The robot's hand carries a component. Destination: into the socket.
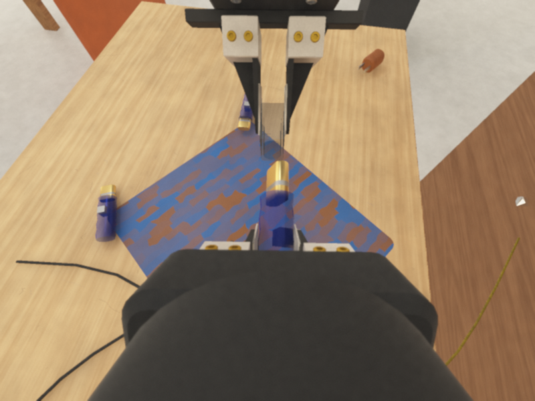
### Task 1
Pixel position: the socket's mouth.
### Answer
[272, 150]

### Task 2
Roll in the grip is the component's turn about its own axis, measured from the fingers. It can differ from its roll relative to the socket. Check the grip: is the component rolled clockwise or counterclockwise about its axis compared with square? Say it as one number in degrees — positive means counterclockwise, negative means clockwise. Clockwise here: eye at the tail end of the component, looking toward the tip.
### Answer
-25

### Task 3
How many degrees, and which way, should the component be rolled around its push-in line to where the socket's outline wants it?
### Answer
25° counterclockwise.

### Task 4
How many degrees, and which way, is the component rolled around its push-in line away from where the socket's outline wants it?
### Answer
25° clockwise.

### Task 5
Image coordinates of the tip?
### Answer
[277, 167]

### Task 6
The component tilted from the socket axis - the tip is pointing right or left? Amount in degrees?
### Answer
1° right

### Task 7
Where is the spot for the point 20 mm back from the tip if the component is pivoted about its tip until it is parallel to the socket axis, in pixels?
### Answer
[277, 199]

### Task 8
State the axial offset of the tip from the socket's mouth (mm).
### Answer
10.1

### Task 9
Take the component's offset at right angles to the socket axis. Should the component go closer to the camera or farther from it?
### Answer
Closer

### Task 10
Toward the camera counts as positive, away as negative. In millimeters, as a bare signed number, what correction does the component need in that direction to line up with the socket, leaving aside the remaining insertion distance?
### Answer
1.8

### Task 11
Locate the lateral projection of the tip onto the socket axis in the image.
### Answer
[271, 165]

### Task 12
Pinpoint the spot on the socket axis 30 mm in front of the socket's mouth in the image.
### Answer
[271, 198]

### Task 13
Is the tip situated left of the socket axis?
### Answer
No

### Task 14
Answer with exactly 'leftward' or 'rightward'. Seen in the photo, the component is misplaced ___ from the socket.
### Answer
rightward

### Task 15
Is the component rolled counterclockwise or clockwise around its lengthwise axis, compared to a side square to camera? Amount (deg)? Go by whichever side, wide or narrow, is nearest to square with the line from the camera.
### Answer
25° clockwise

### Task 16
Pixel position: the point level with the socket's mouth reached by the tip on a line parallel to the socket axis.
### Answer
[277, 152]

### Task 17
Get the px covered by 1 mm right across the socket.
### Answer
1.7

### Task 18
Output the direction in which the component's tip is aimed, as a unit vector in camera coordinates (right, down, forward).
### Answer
[0.03, -0.94, 0.33]
